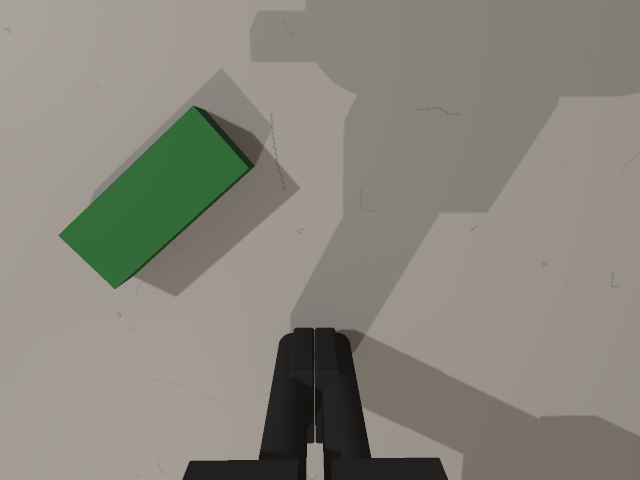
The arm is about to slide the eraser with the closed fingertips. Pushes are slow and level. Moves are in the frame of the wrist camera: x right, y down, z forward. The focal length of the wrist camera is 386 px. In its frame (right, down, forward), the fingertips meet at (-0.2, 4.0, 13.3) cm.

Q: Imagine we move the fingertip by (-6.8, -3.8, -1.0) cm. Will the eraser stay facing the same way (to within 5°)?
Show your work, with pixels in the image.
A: The push goes from (314, 357) to (99, 247).
In the image, it goes mostly left.
The center of mass is at (160, 199).
The push's line passes below the center of mass.
Pushing left, below the center of mass, turns it clockwise.
Answer: No.

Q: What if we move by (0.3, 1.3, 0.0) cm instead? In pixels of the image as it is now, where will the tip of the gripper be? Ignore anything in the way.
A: (322, 396)

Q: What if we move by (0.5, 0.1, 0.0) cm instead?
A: (329, 360)

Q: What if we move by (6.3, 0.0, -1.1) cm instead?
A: (512, 368)
